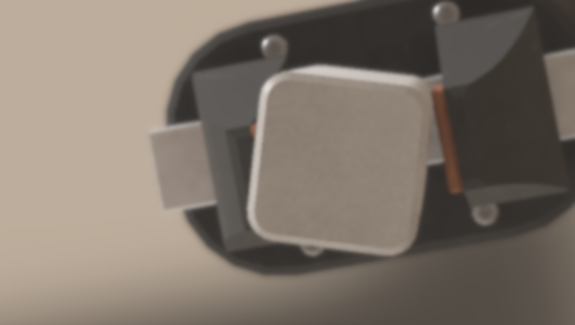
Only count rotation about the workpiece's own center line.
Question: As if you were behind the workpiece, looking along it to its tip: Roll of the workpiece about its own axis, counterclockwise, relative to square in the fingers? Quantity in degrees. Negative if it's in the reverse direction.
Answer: 18
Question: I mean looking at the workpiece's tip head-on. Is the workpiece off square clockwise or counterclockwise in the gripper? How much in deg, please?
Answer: 18 degrees clockwise
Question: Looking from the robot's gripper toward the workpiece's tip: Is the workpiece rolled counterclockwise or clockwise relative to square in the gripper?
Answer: Counterclockwise
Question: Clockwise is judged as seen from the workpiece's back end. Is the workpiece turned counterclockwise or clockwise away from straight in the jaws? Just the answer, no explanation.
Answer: Counterclockwise
